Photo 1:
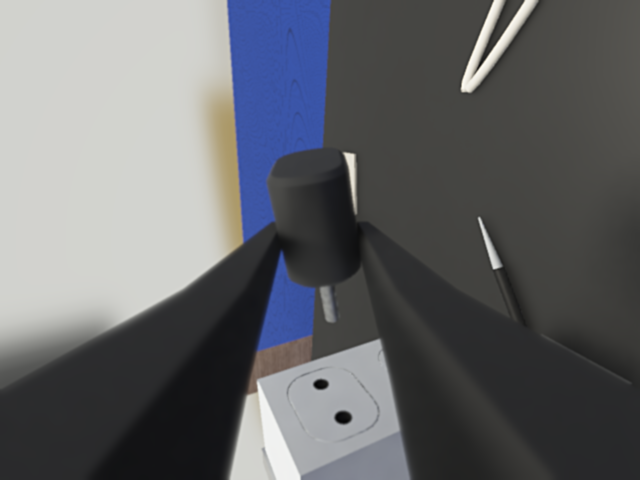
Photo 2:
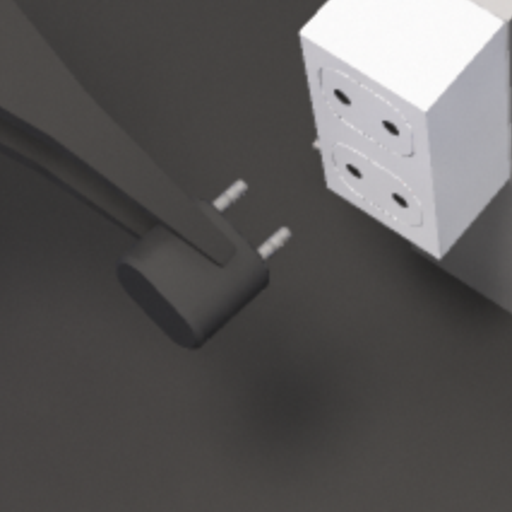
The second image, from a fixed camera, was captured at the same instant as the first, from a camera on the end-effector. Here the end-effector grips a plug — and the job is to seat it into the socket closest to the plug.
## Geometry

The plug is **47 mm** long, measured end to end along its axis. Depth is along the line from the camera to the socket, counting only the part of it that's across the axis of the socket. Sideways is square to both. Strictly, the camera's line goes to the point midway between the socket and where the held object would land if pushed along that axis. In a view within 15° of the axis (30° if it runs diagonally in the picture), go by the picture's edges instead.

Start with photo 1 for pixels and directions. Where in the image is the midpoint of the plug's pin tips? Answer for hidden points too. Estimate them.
(331, 301)
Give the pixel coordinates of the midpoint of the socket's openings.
(331, 399)
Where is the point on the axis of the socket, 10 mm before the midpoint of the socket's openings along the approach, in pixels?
(330, 378)
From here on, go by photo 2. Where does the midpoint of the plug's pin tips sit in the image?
(265, 208)
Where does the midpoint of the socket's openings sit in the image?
(366, 112)
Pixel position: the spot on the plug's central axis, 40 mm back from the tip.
(173, 290)
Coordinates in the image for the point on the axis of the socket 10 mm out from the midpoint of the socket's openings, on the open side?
(346, 135)
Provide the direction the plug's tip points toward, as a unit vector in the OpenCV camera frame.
[0.63, -0.64, 0.45]
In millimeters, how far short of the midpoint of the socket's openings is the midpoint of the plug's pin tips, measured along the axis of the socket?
44.4 mm
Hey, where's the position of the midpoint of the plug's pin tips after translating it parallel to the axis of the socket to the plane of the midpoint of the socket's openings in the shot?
(357, 106)
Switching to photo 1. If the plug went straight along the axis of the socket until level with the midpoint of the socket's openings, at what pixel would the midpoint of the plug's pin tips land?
(335, 406)
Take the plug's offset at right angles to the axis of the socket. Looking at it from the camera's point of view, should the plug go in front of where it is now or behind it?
behind
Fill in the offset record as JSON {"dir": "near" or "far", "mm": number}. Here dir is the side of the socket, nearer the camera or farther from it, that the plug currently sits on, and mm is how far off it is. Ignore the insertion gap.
{"dir": "near", "mm": 3.4}
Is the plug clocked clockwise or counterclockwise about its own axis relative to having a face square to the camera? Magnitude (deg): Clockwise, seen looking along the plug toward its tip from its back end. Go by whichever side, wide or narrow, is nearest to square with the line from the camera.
Clockwise, 4°
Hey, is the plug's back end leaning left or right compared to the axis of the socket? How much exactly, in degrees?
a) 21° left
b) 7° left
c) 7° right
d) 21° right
b
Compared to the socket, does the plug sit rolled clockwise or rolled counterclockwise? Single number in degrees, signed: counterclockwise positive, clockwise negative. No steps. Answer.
-25
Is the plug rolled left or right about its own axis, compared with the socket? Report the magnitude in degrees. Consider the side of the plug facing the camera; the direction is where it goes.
Left, 25°
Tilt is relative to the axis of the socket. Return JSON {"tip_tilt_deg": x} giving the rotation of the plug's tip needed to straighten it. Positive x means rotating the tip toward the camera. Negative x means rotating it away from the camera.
{"tip_tilt_deg": 6}
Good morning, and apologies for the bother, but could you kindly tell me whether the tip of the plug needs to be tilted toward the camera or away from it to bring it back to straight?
Toward
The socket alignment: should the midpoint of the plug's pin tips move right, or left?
Left
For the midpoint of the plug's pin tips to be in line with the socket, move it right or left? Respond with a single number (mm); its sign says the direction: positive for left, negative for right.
+1.4
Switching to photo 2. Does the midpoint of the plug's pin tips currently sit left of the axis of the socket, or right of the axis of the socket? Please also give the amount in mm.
Left, 3.4 mm
